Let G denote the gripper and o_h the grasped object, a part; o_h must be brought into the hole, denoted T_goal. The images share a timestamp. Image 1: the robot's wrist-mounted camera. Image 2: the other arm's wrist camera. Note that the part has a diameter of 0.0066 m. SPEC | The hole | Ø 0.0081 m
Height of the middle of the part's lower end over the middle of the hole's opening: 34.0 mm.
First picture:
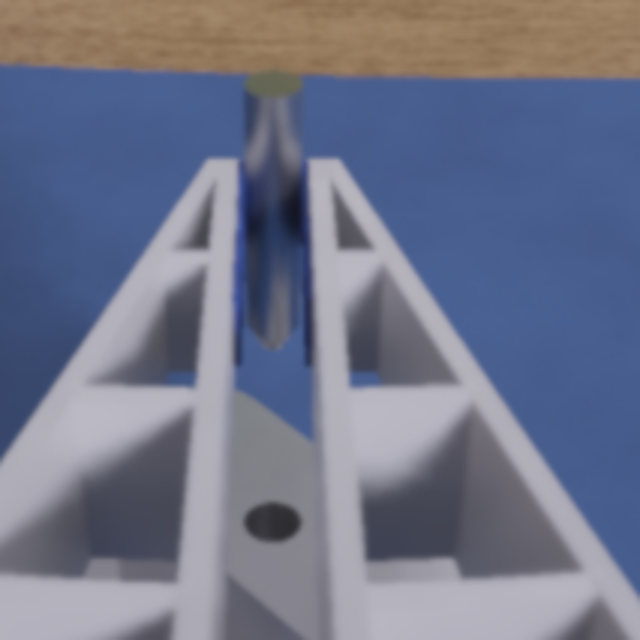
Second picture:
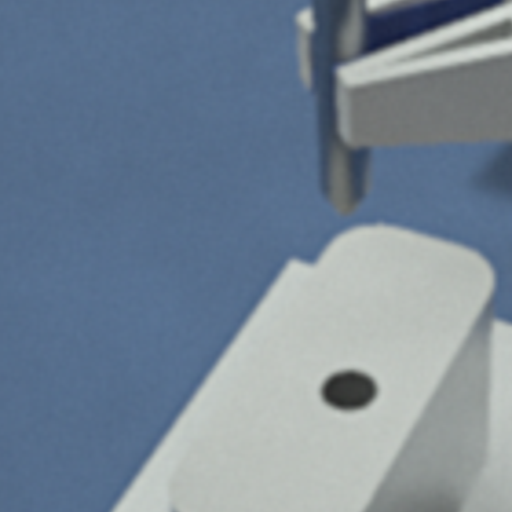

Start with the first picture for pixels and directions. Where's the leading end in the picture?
(273, 344)
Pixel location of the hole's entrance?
(272, 522)
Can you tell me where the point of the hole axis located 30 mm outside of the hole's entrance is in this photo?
(273, 365)
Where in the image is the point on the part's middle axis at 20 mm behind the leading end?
(273, 214)
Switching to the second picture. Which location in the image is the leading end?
(345, 208)
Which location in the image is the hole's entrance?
(349, 390)
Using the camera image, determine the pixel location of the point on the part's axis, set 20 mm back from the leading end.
(341, 85)
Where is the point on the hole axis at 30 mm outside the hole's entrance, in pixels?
(342, 232)
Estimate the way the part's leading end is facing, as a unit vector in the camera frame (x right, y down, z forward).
[-0.08, 0.71, 0.70]
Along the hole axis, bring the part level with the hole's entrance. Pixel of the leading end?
(353, 389)
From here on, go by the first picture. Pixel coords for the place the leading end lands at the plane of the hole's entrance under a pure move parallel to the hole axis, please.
(272, 525)
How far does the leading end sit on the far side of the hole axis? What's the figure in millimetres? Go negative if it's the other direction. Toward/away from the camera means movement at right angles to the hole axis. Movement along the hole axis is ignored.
-1
